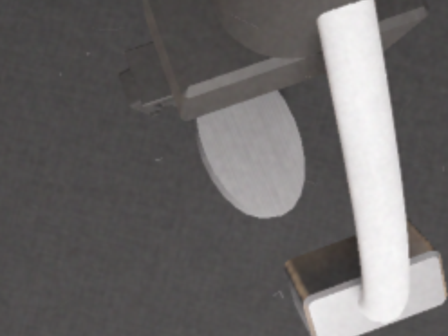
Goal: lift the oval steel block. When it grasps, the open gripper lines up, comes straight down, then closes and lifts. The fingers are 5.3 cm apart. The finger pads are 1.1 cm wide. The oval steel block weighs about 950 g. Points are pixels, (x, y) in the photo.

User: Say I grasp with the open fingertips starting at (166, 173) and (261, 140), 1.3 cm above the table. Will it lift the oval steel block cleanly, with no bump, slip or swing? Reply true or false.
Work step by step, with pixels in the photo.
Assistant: Way in: a finger hits the oval steel block at (266, 122).
Answer: false
